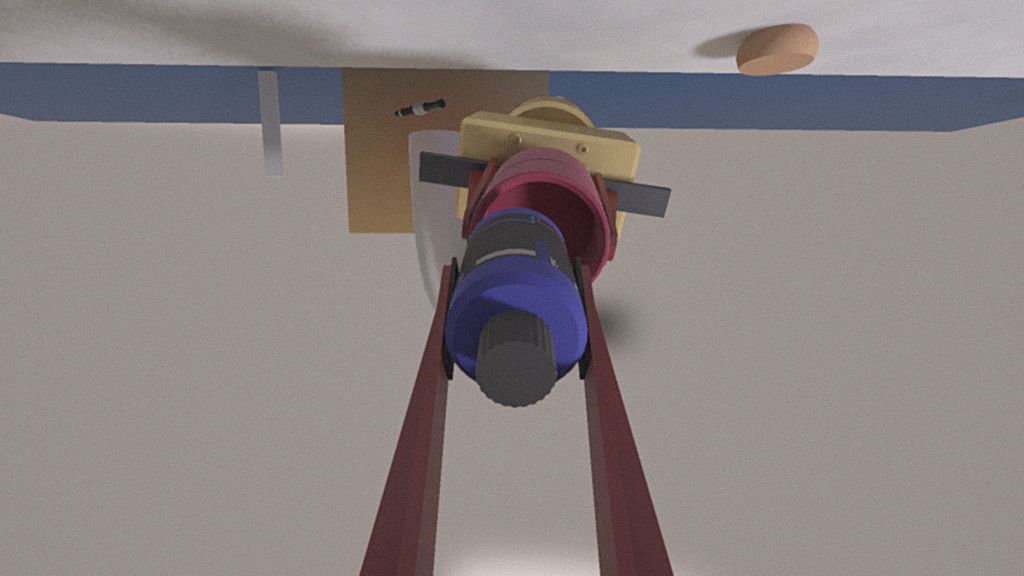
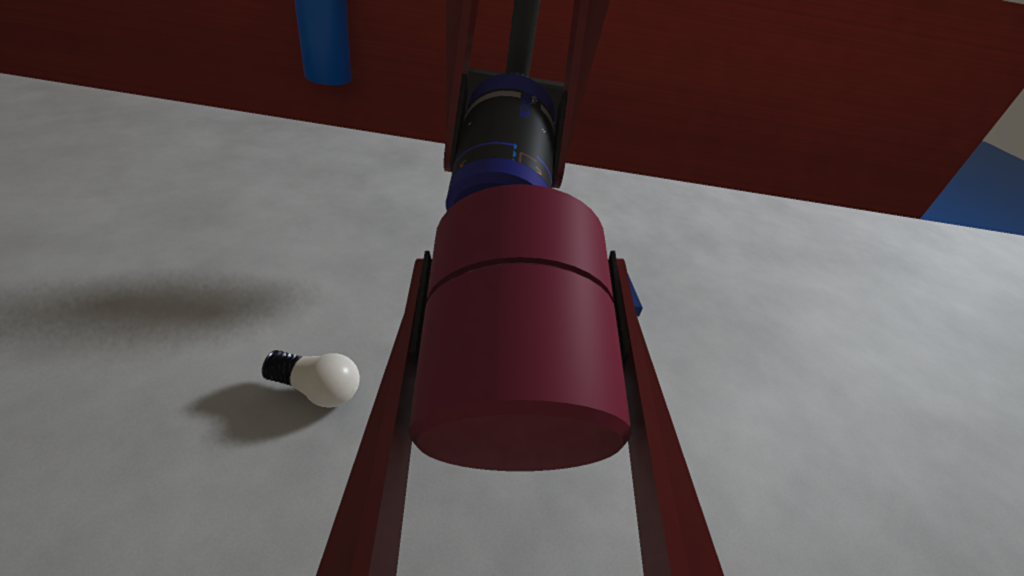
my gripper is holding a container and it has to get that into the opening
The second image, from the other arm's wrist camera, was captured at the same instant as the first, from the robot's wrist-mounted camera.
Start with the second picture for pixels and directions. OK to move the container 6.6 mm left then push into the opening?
No. That move goes the wrong way. Swing the container's tail end 4° left, pivoting on its leading end. Move the container 6.6 mm right. Then guide it straight in.
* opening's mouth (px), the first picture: (538, 243)
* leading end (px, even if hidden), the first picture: (516, 253)
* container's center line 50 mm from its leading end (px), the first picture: (516, 340)
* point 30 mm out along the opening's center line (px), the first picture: (535, 280)
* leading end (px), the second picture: (497, 217)
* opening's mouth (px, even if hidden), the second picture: (520, 246)
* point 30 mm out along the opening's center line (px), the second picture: (520, 172)
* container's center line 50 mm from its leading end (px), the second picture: (511, 111)
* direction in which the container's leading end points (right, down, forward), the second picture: [-0.08, 0.83, -0.56]
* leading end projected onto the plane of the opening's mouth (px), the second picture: (496, 243)
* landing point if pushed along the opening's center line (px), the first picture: (518, 243)
